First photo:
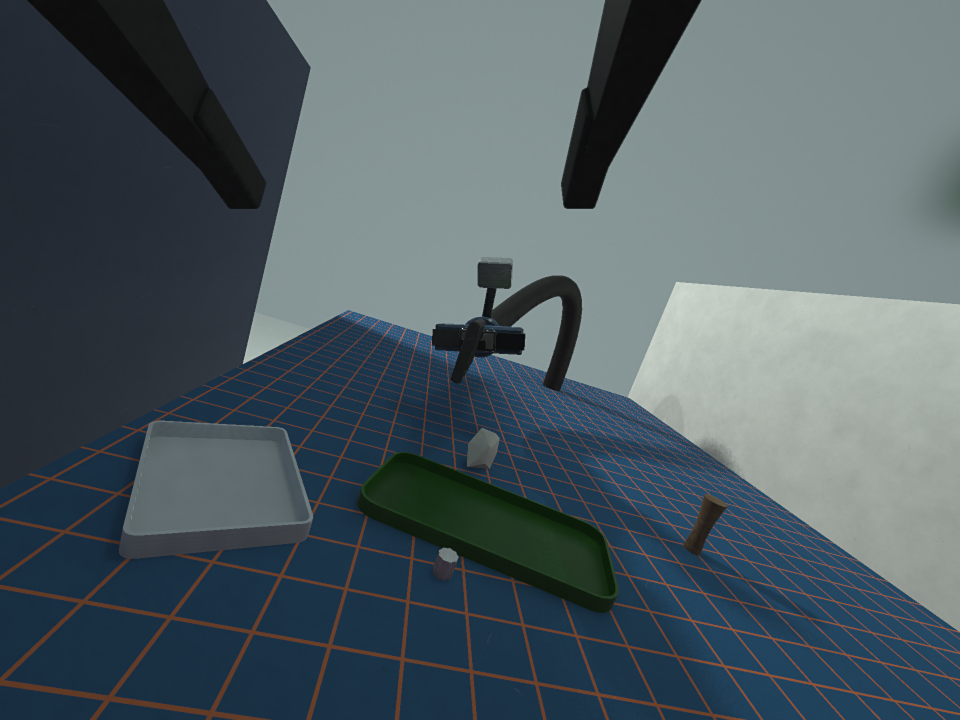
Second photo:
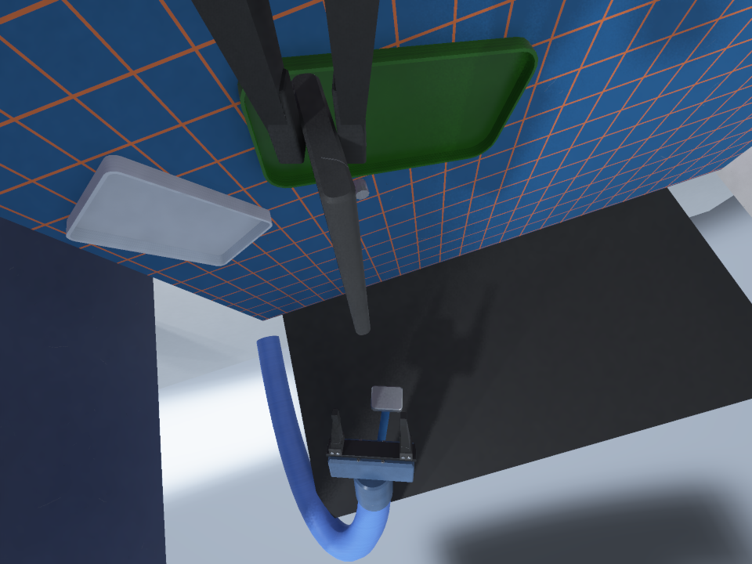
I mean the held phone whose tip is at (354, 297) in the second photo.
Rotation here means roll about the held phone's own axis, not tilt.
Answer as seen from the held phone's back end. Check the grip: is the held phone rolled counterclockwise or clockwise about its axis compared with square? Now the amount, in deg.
counterclockwise, 16.0°
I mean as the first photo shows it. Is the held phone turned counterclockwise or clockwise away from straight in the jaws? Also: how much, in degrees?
clockwise, 16.0°
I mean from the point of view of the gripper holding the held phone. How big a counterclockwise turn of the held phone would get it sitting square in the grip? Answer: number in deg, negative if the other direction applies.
-16.0
